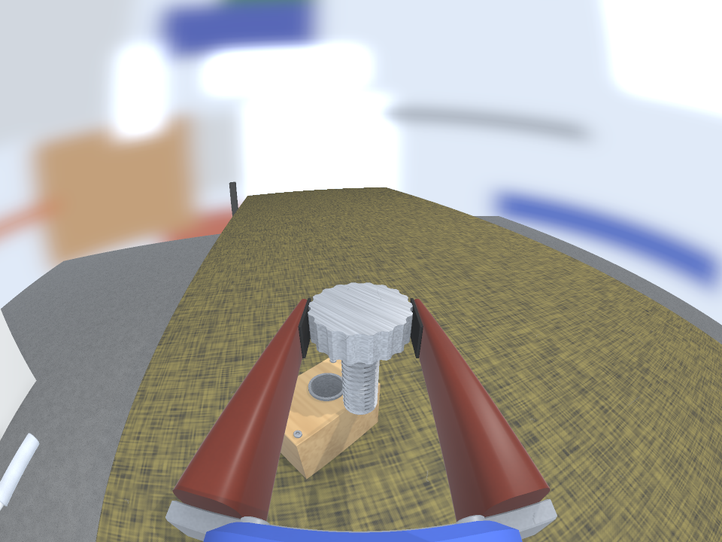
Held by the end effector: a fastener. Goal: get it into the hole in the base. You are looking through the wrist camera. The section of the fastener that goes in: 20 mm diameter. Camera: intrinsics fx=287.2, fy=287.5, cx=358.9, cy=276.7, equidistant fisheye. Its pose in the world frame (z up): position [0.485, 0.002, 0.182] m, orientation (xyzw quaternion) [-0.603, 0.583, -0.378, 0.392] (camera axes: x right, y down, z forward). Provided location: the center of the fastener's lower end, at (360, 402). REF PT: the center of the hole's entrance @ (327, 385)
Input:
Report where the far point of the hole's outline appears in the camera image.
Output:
(327, 374)

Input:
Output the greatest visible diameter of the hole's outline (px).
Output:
33

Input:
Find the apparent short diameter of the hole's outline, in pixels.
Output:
23

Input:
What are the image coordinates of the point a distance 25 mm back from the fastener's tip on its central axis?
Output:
(360, 372)

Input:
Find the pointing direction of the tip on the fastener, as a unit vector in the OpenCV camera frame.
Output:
[0.00, 0.91, 0.41]

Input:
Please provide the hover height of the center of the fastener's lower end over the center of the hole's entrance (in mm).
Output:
6.4

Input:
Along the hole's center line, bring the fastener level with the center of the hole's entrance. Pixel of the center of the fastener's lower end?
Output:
(360, 409)

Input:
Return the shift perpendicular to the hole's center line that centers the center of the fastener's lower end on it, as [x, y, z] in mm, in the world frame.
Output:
[19.7, 22.3, 0.0]

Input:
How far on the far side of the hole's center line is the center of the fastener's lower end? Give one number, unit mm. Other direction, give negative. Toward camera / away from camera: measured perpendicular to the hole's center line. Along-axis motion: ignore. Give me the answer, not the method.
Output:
-22.2

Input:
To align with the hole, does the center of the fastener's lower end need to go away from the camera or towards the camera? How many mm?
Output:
22.2 mm away

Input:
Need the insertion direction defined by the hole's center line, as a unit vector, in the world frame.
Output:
[0.00, 0.00, -1.00]

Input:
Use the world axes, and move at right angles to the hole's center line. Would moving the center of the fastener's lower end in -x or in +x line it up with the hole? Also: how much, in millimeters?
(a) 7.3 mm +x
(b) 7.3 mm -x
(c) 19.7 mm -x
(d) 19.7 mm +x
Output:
d

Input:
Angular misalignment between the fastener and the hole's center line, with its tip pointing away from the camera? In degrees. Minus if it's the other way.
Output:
0

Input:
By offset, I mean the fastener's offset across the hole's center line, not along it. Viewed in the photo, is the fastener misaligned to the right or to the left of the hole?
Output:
Right

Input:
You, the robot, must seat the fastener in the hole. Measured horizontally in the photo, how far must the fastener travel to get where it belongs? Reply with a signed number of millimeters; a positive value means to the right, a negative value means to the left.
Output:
-19.8 mm

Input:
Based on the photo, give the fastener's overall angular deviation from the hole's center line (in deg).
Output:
0
